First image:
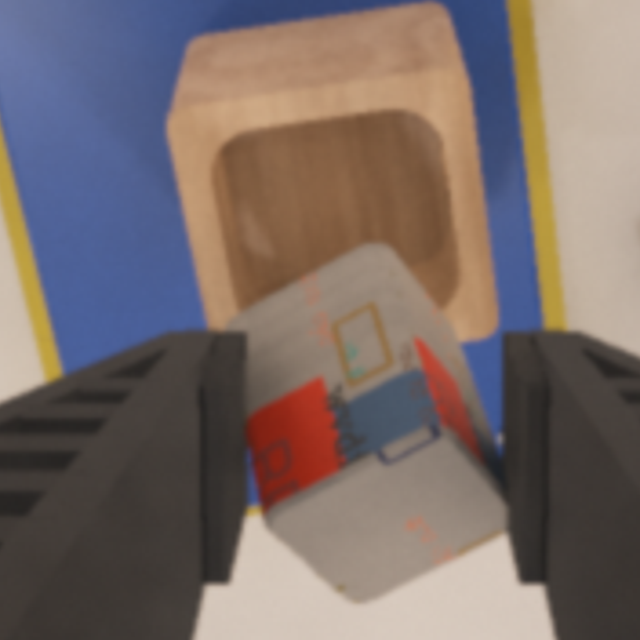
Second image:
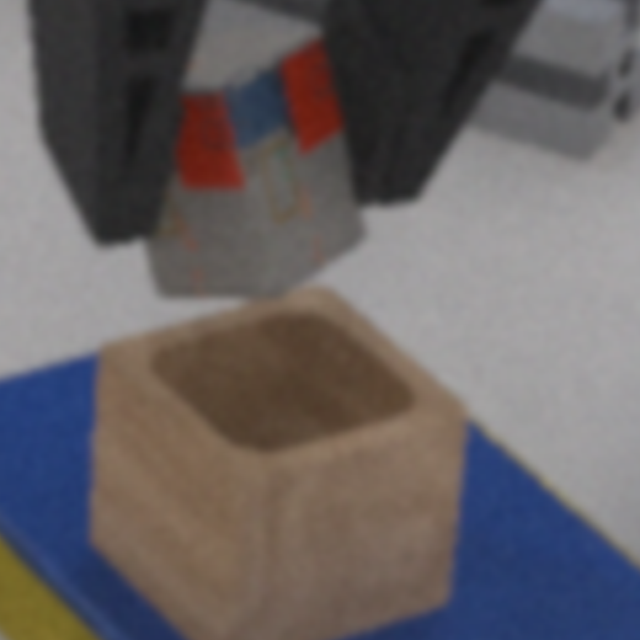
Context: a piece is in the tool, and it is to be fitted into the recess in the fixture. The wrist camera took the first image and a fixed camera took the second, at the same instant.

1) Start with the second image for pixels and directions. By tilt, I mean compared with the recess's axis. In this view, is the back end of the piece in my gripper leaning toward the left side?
Yes
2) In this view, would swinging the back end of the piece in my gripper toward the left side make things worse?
Yes
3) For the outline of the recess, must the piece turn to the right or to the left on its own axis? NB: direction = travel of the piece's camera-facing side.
left
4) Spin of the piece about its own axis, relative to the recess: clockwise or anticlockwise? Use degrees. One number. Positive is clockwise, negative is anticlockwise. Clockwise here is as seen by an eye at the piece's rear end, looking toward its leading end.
-22
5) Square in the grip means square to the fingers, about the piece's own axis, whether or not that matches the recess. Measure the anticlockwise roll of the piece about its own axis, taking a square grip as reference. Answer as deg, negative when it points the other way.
+28
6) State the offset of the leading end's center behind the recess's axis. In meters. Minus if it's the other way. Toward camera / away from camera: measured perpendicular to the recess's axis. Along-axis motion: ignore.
+0.006
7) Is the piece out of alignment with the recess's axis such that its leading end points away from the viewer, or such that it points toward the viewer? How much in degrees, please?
toward, 12 deg
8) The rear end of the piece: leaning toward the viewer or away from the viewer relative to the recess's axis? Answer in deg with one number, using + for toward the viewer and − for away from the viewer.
-12
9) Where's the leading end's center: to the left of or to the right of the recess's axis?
left
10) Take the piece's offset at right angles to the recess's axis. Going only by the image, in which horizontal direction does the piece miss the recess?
Leftward
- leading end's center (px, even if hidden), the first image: (341, 329)
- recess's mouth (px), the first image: (337, 226)
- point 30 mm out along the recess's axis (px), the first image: (342, 370)
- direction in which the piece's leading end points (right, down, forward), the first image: [-0.22, -0.64, 0.74]
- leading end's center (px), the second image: (262, 268)
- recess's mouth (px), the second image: (282, 380)
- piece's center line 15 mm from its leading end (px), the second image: (229, 135)
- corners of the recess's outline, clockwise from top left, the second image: (132, 354), (315, 302), (434, 406), (247, 461)
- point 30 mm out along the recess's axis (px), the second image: (301, 133)
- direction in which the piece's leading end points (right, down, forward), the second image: [0.25, 0.86, 0.44]
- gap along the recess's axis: 0.010 m
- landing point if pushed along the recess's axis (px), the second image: (257, 350)
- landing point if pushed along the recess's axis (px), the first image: (340, 283)
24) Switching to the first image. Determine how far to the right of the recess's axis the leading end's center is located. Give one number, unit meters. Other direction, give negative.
0.000
